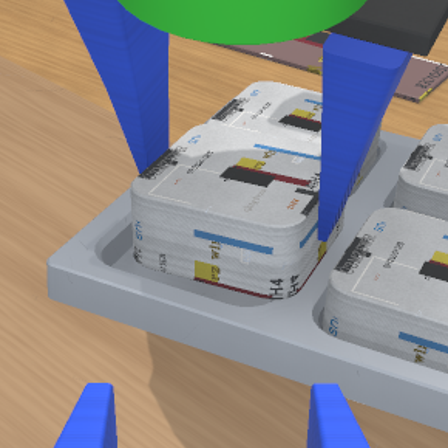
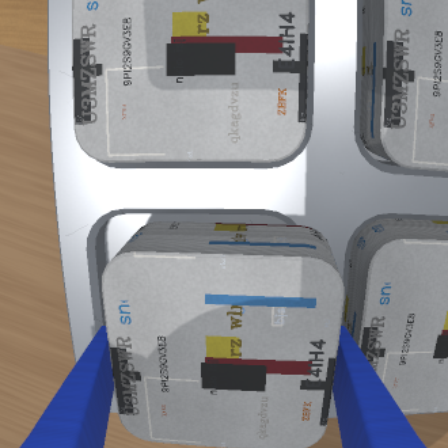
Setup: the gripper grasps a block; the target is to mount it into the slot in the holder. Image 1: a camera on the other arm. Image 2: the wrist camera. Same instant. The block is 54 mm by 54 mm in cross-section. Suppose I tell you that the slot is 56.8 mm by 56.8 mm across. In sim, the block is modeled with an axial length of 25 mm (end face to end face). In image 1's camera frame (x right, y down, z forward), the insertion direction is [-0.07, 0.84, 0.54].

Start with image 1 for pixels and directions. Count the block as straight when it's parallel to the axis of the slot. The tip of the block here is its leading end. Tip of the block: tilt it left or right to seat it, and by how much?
Left by 3°
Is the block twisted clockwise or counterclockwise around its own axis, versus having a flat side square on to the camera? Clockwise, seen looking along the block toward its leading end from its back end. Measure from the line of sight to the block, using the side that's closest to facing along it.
clockwise
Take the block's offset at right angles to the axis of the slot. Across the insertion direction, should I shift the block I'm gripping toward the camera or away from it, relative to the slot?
I should shift it away from the camera.
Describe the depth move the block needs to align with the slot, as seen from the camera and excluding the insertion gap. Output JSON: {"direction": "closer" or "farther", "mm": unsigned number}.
{"direction": "farther", "mm": 3.2}
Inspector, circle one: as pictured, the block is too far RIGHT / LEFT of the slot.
Right
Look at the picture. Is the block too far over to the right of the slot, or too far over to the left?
right
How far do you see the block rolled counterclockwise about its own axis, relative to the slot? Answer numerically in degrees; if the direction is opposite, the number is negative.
0
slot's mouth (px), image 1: (212, 238)
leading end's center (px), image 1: (241, 240)
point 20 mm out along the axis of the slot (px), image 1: (216, 182)
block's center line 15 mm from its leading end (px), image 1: (241, 198)
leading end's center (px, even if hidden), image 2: (228, 316)
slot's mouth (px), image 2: (195, 313)
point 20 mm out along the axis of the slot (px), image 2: (188, 348)
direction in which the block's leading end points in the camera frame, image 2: [0.08, -0.37, 0.93]
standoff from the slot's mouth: 2.0 mm
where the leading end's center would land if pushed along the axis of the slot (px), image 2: (229, 312)
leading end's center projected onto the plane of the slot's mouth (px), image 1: (240, 245)
